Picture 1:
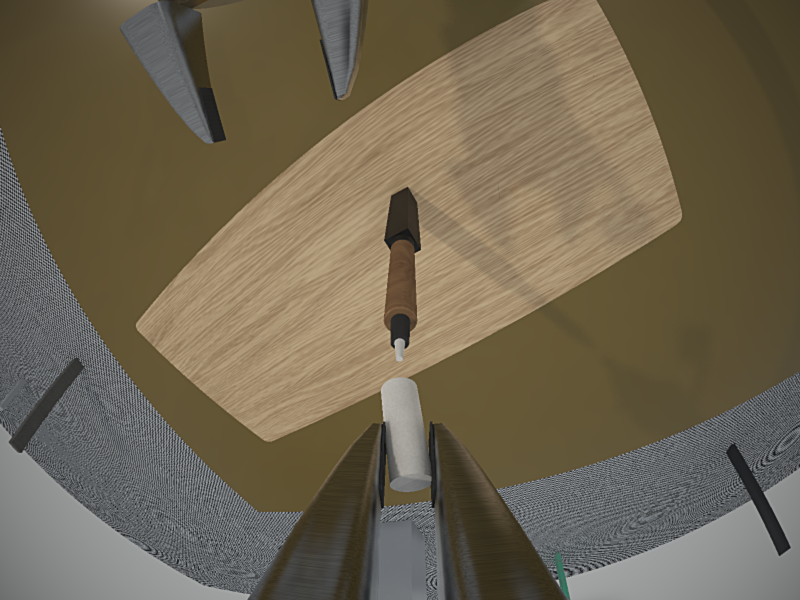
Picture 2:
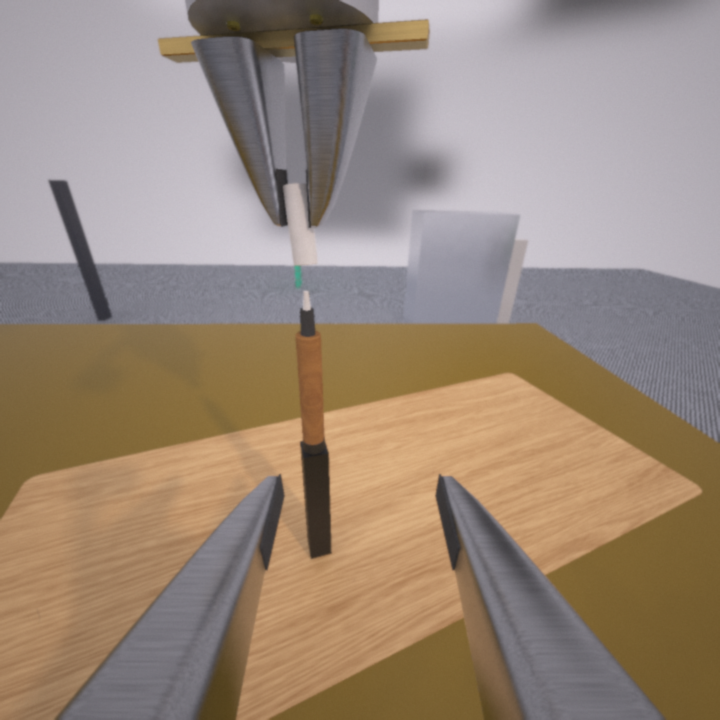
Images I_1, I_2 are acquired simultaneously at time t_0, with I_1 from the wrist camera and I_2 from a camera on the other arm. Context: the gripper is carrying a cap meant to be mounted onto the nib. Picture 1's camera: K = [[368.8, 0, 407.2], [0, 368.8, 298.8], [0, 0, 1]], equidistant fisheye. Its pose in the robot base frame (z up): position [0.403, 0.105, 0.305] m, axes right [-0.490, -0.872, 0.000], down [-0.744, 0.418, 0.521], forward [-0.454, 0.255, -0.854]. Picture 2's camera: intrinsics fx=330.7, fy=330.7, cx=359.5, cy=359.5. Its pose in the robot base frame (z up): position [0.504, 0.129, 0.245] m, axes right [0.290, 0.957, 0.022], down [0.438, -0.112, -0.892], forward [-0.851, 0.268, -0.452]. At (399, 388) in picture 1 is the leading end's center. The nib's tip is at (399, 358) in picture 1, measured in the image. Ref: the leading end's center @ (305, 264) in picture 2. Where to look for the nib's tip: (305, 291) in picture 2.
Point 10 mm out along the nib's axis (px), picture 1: (398, 376)
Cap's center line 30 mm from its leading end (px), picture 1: (408, 461)
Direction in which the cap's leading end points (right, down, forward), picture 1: [-0.11, -0.59, 0.80]
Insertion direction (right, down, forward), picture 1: [0.00, -0.52, 0.85]
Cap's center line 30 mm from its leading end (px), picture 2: (298, 202)
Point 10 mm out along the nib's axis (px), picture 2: (304, 273)
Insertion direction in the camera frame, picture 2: [-0.02, 0.89, 0.45]
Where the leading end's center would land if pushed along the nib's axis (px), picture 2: (307, 290)
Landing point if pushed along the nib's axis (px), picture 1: (399, 362)
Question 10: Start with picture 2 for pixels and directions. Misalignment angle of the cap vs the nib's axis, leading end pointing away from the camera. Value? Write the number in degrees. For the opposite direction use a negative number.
-7.4
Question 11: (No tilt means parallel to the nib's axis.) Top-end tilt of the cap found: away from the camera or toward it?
The top end is tilted 7.4° away from the camera.
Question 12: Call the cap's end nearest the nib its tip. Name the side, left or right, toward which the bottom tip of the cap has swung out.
right
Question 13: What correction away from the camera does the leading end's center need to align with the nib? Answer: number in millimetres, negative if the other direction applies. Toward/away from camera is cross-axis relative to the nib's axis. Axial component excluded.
-2.0
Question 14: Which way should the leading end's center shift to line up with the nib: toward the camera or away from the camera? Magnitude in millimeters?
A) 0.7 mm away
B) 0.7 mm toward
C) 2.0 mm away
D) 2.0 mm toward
D
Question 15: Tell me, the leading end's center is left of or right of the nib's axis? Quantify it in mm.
Right, 0.7 mm
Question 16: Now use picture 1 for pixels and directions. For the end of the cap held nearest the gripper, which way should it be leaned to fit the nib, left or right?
left
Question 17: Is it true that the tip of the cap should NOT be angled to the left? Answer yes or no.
yes
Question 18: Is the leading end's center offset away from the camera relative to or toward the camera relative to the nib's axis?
Away
